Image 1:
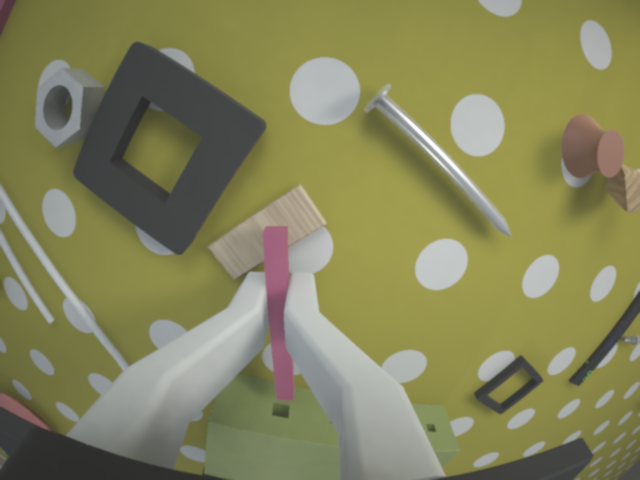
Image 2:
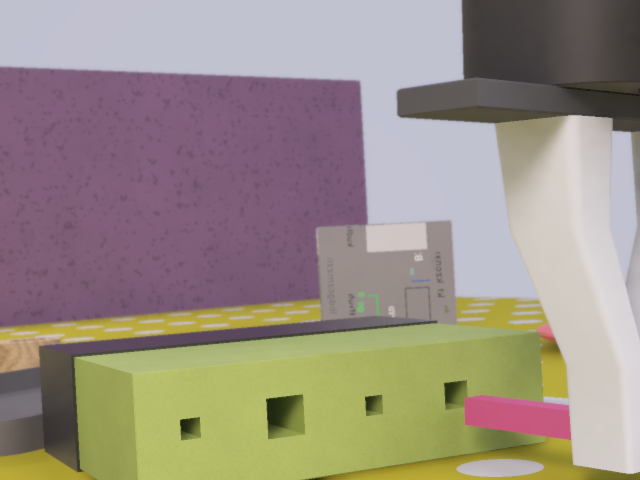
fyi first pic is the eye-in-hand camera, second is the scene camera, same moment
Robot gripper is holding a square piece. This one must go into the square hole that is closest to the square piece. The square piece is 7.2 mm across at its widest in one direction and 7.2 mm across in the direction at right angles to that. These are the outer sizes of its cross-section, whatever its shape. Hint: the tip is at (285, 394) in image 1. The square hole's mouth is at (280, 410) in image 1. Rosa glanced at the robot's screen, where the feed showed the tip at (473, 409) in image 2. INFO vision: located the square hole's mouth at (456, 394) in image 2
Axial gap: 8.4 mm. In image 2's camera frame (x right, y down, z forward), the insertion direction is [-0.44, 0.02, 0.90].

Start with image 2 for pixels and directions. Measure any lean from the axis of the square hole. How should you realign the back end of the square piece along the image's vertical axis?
Tilt it down
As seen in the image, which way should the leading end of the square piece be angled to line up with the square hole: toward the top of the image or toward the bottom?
top
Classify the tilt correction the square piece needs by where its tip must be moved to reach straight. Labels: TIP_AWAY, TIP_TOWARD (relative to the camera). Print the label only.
TIP_AWAY
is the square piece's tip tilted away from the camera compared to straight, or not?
no
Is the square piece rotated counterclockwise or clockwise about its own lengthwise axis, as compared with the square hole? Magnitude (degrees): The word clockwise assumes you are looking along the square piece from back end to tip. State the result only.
clockwise, 1°
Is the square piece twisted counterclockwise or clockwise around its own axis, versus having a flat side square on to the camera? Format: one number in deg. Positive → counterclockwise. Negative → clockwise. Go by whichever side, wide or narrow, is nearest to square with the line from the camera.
12
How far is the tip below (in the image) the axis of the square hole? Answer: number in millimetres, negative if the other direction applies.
3.1
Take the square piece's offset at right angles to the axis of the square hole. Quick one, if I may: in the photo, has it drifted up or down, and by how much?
Down, 3.1 mm
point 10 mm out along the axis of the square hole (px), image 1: (285, 397)
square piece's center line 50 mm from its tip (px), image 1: (278, 298)
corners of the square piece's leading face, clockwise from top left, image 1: (278, 388), (294, 388), (293, 400), (276, 399)
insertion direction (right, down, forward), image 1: [-0.29, 0.89, 0.36]
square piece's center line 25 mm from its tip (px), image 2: (549, 419)
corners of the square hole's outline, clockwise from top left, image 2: (444, 382), (466, 380), (468, 406), (445, 409)
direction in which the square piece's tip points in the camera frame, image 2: [-0.67, 0.01, 0.74]
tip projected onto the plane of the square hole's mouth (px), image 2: (456, 406)
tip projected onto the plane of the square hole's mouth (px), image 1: (281, 405)
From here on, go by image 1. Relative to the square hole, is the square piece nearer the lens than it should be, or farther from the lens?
Farther
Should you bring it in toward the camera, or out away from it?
In toward the camera
